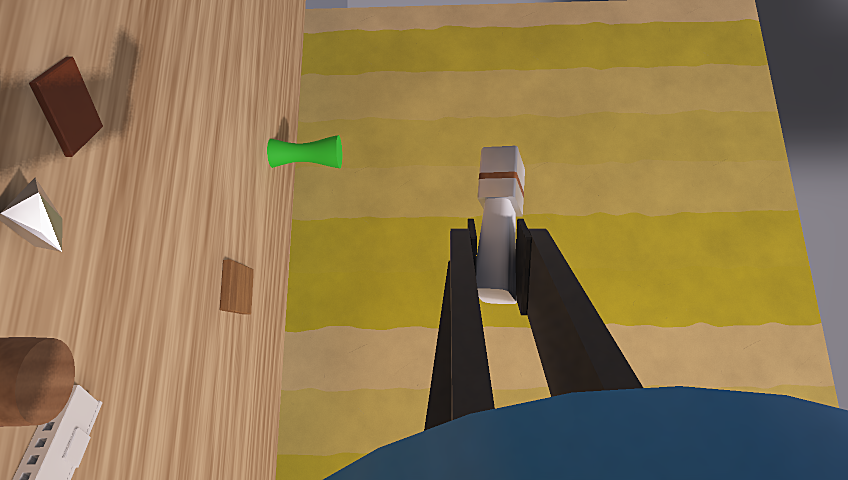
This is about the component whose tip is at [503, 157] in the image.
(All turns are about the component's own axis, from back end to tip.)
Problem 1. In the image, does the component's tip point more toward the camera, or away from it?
away
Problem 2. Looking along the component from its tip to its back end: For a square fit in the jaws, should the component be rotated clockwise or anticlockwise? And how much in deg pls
16° anticlockwise
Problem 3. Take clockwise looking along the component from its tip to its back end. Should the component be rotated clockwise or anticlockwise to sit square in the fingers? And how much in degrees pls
16° anticlockwise
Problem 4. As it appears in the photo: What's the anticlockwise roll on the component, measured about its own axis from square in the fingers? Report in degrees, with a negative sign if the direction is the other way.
+16
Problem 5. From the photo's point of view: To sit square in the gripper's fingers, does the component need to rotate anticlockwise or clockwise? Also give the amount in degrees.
16° clockwise
